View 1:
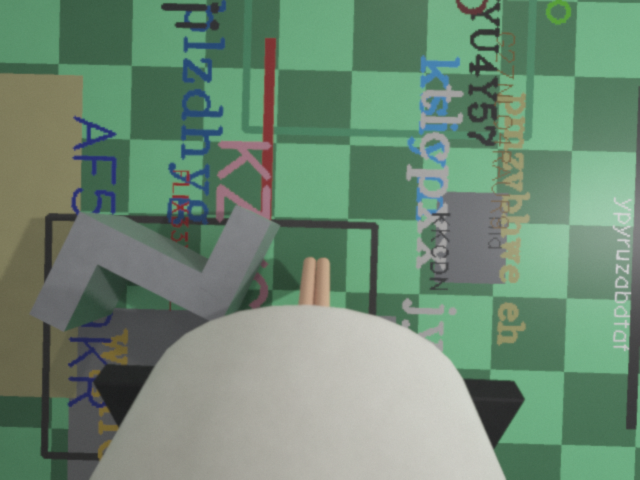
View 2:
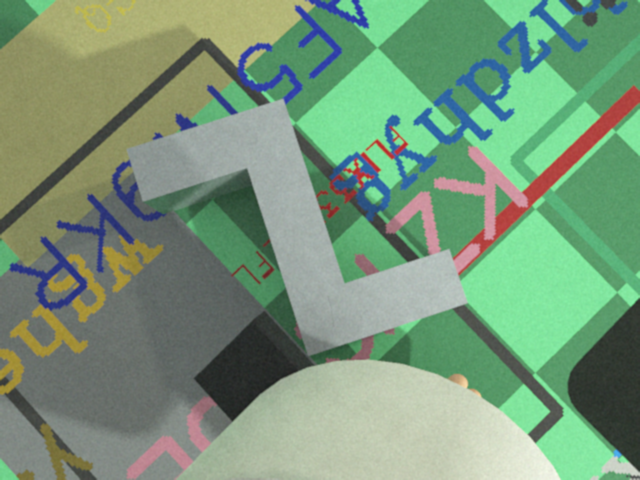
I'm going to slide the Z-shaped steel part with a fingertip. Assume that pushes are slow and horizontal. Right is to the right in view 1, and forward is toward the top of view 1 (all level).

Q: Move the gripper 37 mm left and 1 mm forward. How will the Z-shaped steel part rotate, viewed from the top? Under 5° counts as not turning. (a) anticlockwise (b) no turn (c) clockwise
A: b

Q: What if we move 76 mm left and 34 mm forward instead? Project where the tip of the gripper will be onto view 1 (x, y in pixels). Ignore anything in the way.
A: [150, 198]
